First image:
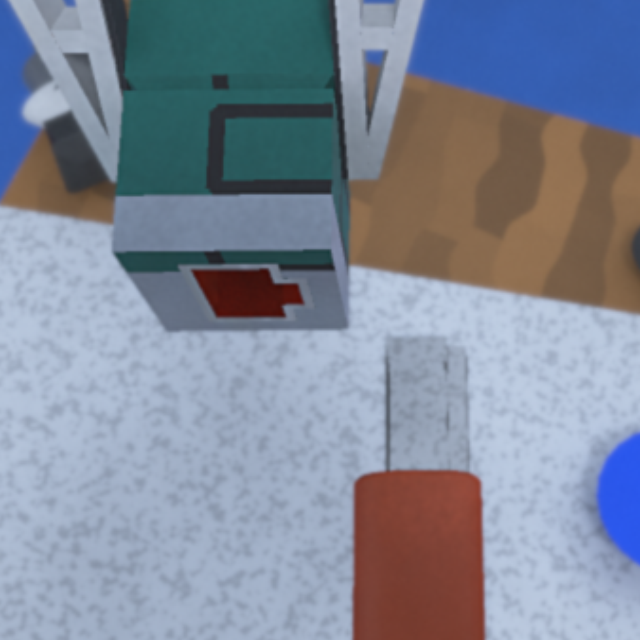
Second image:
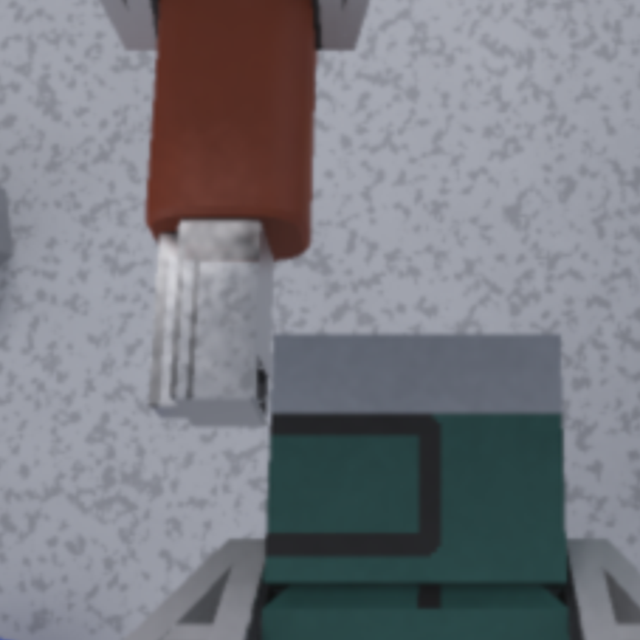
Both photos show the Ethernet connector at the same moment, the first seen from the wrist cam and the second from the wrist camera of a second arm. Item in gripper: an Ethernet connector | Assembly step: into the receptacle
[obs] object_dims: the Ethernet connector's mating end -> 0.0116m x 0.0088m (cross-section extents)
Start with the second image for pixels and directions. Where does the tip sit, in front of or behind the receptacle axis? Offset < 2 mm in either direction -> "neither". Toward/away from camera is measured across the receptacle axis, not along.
behind

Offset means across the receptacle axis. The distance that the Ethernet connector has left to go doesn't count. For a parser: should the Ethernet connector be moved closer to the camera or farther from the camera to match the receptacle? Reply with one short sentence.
It should be moved closer to the camera.

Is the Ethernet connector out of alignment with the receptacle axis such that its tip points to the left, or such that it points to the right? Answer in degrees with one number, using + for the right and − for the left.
0.0

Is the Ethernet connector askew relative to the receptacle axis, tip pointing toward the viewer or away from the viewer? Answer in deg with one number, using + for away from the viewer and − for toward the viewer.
0.0
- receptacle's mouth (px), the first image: (241, 294)
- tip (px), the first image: (416, 352)
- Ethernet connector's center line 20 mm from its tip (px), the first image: (418, 529)
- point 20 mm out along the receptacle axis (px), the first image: (233, 498)
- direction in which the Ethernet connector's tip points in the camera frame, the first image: [-0.02, -0.96, 0.27]
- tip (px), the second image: (220, 413)
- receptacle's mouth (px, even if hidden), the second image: (419, 368)
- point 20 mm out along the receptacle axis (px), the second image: (420, 112)
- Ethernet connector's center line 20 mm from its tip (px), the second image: (232, 184)
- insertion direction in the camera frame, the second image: [0.00, 0.93, -0.36]
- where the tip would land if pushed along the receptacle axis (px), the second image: (220, 415)
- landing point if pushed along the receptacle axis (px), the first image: (416, 351)
